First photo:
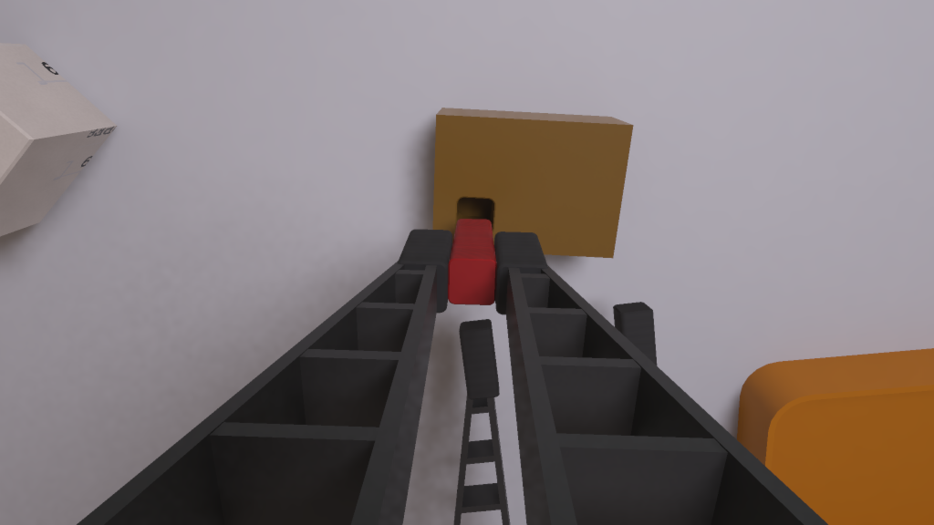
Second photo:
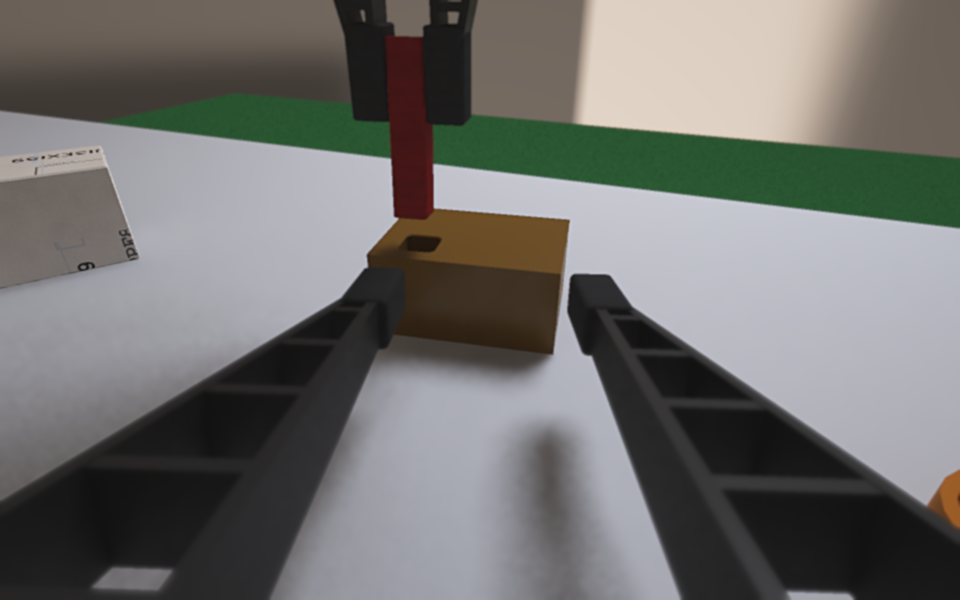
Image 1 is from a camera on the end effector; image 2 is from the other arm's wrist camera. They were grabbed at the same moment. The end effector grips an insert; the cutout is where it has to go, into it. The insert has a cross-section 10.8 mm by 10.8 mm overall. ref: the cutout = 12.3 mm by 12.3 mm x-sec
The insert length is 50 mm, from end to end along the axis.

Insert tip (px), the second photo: [414, 214]
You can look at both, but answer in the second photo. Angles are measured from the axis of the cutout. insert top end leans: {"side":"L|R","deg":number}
{"side":"R","deg":2}
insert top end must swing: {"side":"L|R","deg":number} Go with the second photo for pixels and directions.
{"side":"L","deg":2}
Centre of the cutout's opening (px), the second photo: [419, 243]
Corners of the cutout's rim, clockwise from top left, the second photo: [407, 234], [442, 237], [432, 252], [395, 249]
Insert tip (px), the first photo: [473, 235]
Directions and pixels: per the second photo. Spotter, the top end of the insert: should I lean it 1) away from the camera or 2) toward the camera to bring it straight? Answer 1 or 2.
2
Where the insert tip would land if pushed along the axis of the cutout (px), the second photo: [416, 246]
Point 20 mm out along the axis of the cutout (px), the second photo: [416, 184]
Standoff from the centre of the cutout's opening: 11.2 mm
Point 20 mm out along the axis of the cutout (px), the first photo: [474, 234]
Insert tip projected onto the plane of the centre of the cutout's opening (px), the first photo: [473, 225]
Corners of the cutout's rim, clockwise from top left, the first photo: [457, 197], [494, 199], [492, 235], [455, 233]
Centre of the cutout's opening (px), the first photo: [475, 216]
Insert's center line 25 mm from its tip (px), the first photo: [473, 255]
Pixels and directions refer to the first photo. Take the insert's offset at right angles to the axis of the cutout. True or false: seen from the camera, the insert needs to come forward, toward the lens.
True
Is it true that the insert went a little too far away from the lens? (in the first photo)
Yes
